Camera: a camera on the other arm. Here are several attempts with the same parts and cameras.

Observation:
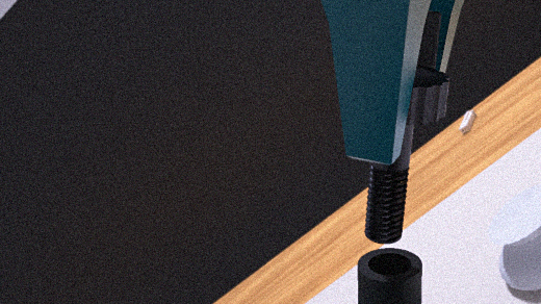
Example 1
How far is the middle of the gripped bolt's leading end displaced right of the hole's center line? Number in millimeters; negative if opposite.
-1.4
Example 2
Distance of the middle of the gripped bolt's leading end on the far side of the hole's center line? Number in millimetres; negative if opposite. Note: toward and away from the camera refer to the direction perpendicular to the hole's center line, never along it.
0.4
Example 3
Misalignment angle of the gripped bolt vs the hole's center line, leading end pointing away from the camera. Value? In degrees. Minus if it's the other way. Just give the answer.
4

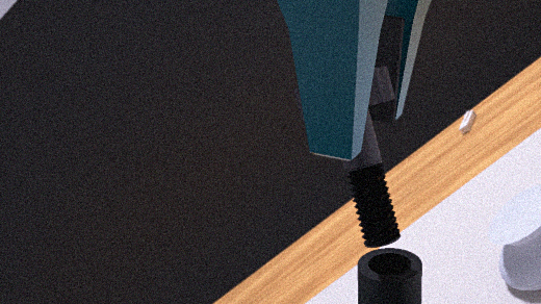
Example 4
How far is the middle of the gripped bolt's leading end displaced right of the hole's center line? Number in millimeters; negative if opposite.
-1.4
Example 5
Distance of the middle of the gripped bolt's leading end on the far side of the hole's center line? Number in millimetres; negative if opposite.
-1.1
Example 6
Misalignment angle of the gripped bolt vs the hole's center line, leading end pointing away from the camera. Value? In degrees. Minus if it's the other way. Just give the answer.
-13

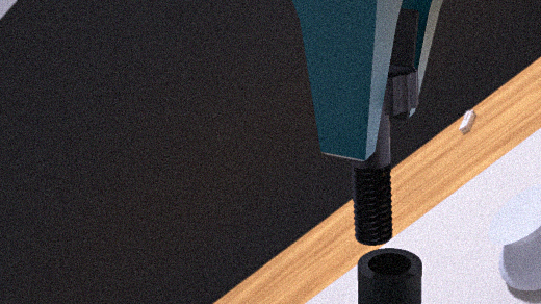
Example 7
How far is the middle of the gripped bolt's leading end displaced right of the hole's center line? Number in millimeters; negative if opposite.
-3.2
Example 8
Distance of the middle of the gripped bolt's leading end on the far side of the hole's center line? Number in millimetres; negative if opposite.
-0.8
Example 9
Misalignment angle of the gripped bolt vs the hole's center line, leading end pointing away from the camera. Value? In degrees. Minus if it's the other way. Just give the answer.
-1

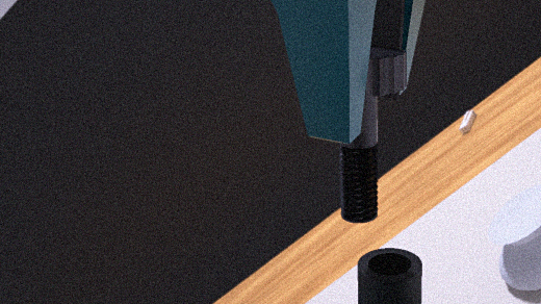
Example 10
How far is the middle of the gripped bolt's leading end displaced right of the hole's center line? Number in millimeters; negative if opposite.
-6.2
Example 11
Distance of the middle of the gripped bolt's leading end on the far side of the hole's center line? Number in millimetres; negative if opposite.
3.2
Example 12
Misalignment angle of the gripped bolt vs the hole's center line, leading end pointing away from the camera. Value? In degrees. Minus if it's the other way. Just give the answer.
0

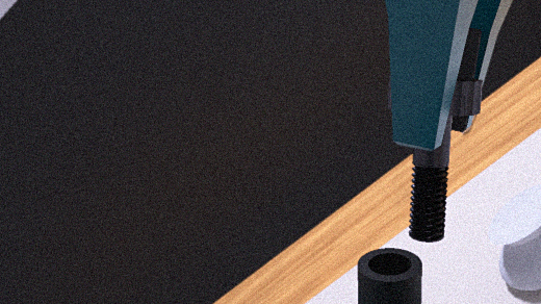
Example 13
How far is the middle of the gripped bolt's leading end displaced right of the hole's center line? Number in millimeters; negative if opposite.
7.7
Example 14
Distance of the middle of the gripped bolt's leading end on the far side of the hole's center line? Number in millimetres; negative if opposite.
5.4
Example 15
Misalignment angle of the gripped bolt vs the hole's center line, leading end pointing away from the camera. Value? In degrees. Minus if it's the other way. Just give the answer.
-7

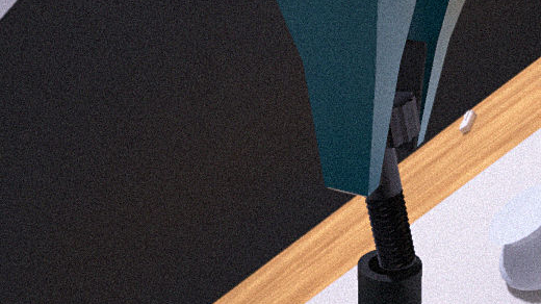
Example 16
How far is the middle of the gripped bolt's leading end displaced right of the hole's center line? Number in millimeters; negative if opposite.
1.7
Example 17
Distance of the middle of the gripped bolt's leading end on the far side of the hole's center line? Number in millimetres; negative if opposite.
-0.6
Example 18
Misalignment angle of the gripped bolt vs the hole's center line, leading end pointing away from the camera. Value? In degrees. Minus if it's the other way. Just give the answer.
1

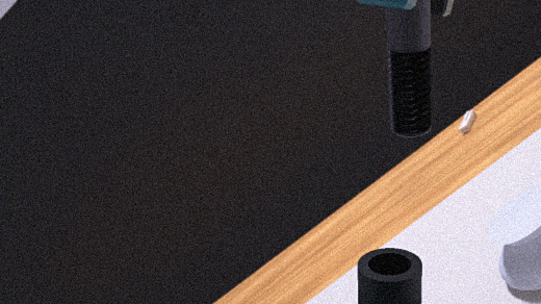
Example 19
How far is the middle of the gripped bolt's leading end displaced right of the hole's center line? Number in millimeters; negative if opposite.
4.0
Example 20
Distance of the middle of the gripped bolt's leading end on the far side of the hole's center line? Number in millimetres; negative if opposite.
-2.4
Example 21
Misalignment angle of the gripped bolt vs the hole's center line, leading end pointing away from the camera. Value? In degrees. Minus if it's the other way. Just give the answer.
9
